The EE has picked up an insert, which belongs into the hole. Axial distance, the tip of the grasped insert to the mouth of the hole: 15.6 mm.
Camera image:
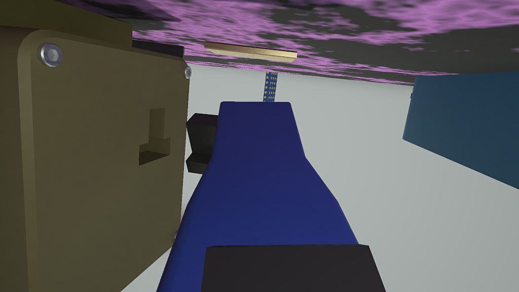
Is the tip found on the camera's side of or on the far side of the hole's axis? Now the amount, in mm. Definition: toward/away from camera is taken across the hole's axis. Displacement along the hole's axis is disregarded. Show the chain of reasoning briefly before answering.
Tip at x=194, y=138, hole at x=156, y=134
Gap along the axis ≈ 15.6 mm
Pushed straight in, it lands at x=156, y=132
Its miss has a component of 0.4 px towards the camera
Scale that way ≈ 1.57 px/mm
Offset = 0.4 / 1.57 = 0.3 mm
=> camera's side, 0.3 mm

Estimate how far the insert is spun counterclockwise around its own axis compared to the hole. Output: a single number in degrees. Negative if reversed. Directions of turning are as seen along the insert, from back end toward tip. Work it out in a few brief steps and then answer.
Across its tip, its midline runs from x=190, y=117 to x=198, y=157
Matched to the hole, that would run from x=195, y=114 to x=194, y=161
So it's rolled about 25° counterclockwise
=> 25

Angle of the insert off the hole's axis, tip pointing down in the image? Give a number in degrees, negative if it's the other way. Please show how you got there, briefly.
Tip at x=194, y=138
10 mm back along its center line: x=220, y=141
If it were straight, that would be at x=220, y=143
The difference has a component of 1.3 px up in the image
At about 2.88 px/mm, that's 1.3 / 2.88 = 0.5 mm
Its back end leans asin(0.5 / 10) = 3° that way, so its tip points down in the image
=> 3

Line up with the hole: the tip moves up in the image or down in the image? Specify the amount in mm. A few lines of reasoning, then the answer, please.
Tip at x=194, y=138, hole at x=156, y=134
Gap along the axis ≈ 15.6 mm
Pushed straight in, it lands at x=156, y=132
Its miss has a component of 2.6 px up in the image
Scale that way ≈ 2.71 px/mm
Offset = 2.6 / 2.71 = 1.0 mm
=> down, 1.0 mm

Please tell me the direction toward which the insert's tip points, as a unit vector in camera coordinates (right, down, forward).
[-0.96, -0.12, 0.26]
